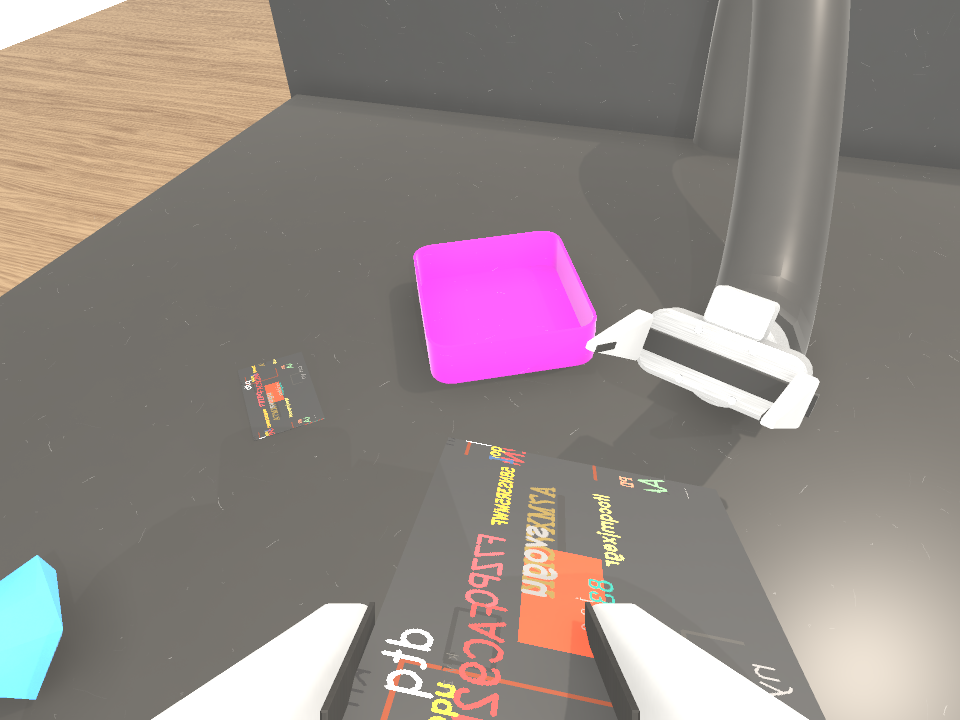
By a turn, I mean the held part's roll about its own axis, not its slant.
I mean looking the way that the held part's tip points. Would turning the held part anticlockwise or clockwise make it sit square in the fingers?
anticlockwise

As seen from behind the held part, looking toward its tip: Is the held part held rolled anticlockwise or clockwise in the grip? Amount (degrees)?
9.3° clockwise

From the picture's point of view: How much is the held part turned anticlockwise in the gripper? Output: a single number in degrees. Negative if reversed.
-9.3
